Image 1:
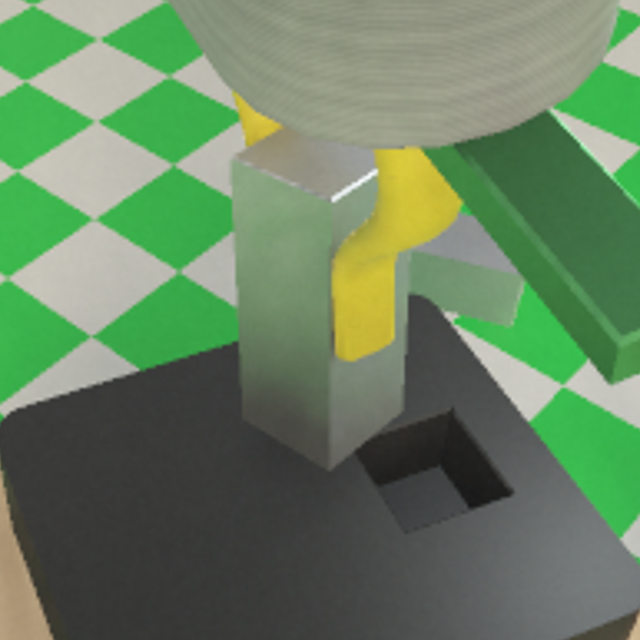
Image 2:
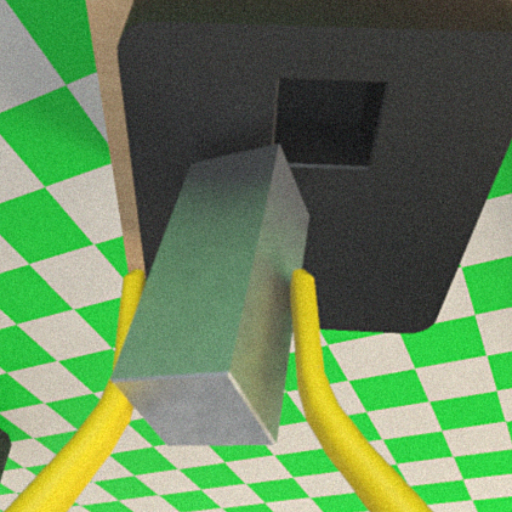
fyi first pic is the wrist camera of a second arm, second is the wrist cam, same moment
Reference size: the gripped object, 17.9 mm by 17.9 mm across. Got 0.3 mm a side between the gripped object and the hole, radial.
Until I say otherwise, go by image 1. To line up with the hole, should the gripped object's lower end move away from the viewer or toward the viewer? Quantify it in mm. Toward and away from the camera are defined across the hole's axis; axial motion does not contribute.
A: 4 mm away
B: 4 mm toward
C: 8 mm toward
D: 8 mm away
B
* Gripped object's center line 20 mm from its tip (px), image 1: (322, 317)
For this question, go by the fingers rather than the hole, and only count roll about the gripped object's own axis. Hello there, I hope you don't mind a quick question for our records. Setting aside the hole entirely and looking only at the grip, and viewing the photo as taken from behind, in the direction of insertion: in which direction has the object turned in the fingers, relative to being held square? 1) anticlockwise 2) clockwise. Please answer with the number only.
1
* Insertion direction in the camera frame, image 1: [0.02, 0.71, 0.71]
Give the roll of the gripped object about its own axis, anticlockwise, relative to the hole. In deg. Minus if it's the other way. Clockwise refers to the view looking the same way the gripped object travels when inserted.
23
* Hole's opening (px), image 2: (326, 126)
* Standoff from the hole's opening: 4 mm
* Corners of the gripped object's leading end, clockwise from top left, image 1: (242, 420), (316, 365), (402, 413), (329, 472)
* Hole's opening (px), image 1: (429, 467)
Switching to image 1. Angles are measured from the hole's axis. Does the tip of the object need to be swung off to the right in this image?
No.
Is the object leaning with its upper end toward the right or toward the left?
Its upper end is leaning toward the left.
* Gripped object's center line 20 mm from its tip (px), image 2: (232, 264)
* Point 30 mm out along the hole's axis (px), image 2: (338, 245)
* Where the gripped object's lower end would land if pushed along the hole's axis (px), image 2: (251, 176)
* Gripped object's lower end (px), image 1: (322, 416)
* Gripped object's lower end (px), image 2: (251, 188)
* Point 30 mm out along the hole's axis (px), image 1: (454, 334)
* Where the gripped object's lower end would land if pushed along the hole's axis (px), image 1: (321, 431)
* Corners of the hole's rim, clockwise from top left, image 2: (279, 80), (386, 84), (368, 168), (272, 164)
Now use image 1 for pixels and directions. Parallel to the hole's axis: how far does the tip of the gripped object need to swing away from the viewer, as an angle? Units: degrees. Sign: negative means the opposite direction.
7
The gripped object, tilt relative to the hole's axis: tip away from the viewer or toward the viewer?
Toward
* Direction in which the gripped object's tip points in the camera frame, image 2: [0.20, -0.69, 0.70]
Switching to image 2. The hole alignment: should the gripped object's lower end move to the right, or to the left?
Right
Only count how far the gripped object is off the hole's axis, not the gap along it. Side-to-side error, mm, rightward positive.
-14 mm
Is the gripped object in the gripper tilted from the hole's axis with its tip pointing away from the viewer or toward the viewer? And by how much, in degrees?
1° away
